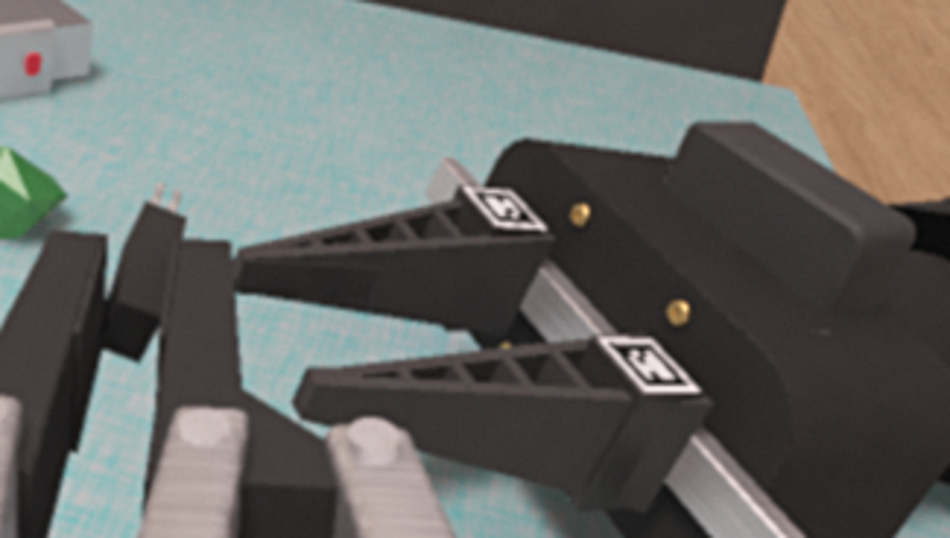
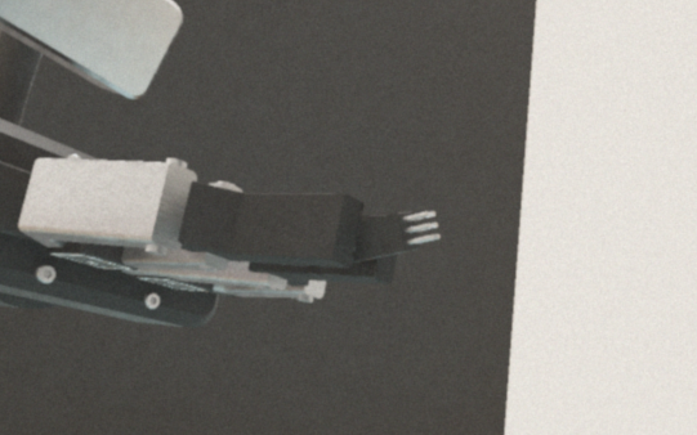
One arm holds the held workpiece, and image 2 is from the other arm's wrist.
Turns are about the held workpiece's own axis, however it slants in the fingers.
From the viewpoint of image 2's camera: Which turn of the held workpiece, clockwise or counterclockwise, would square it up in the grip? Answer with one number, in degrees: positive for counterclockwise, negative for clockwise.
-21
